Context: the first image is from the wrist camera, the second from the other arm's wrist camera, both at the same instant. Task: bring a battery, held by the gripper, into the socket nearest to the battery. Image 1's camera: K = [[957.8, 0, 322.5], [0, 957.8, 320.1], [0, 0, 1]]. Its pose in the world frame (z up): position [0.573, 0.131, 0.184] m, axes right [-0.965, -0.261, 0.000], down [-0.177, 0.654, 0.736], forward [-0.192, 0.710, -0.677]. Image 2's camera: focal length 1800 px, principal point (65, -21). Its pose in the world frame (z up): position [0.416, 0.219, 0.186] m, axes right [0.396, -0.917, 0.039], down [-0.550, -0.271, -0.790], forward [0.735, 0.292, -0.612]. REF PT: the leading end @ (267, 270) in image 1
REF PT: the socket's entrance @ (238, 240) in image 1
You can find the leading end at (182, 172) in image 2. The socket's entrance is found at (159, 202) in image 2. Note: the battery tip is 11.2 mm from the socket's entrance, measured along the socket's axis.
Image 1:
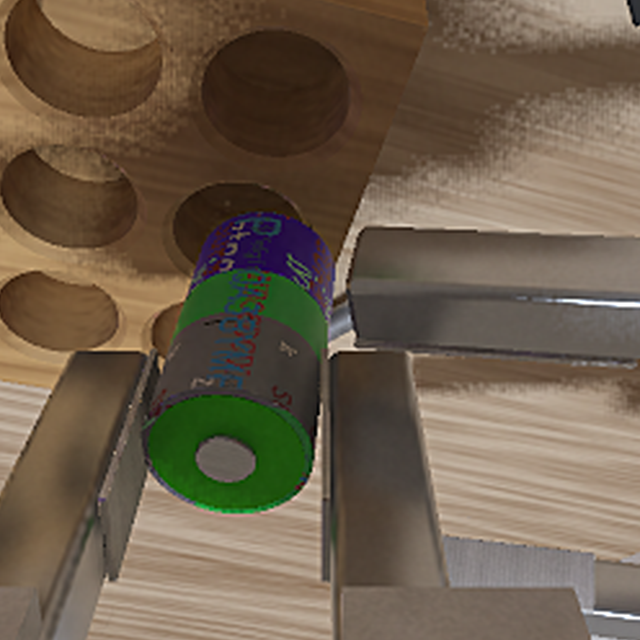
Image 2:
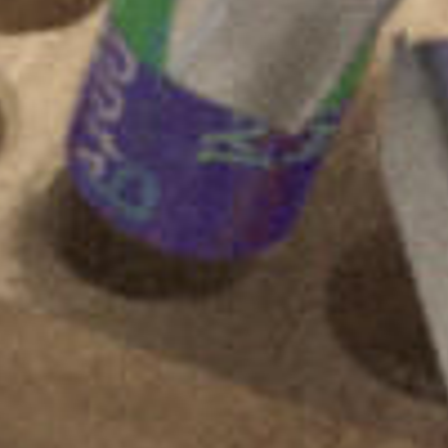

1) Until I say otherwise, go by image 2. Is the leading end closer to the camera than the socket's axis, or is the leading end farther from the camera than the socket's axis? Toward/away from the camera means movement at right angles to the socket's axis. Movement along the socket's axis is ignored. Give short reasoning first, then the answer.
Image 2: leading end at (182, 172), socket at (159, 202)
Image 1: leading end at (267, 270), socket at (238, 240)
Let g be the gap along the axis, d the offset away from image 2's camera, and s the offset to the right in image 2
s ≈ 2.2 mm
In image 2 it looks 3.5 mm out along the axis: 0.71 g + 0.7 d - 0.01 s = 3.5
In image 1 it looks 6.0 mm across the axis (right is positive): -0.99 d - 0.15 s = 6.0
Solving: g = 11.3 mm, d = -6.4 mm
Final answer: closer
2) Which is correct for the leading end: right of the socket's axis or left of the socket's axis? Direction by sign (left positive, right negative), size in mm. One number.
-2.2
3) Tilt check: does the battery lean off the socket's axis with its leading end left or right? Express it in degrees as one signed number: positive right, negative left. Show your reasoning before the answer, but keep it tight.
Leading end at (182, 172)
10 mm back along its center line: (209, 100)
If it were straight, that would be at (190, 101)
The difference has a component of 19.2 px right
At about 9.79 px/mm, that's 19.2 / 9.79 = 2.0 mm
Its tail end leans asin(2.0 / 10) = 12° that way, so its leading end points left
Final answer: -12
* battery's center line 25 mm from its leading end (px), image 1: (249, 351)
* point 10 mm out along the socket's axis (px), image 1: (234, 275)
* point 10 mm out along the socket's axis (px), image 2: (165, 137)
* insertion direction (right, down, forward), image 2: [-0.04, 0.79, 0.61]
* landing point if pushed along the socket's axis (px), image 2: (174, 246)
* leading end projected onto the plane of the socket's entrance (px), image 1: (269, 231)
